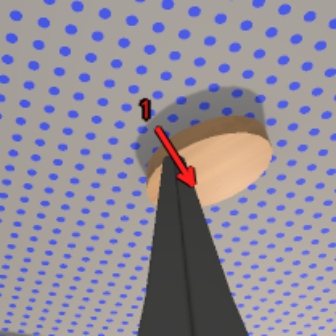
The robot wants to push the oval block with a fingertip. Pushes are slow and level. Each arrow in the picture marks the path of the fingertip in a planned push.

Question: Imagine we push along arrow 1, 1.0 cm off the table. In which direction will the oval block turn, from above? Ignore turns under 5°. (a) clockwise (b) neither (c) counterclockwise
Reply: c
